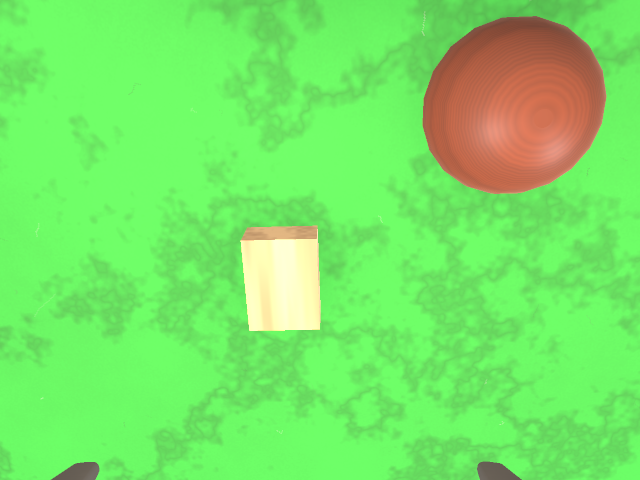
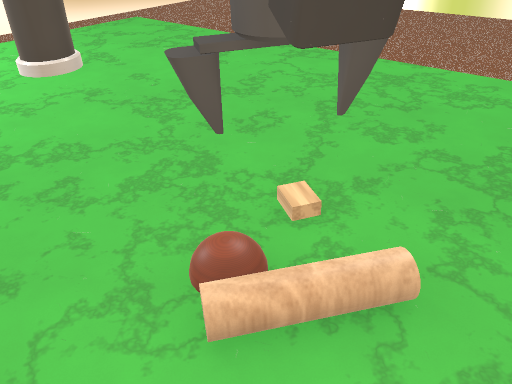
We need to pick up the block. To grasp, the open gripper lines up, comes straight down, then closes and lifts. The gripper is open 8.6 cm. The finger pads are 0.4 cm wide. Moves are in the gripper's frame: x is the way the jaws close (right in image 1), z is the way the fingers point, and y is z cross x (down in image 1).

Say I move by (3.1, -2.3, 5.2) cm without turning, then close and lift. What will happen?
A finger hits the block on the way in.
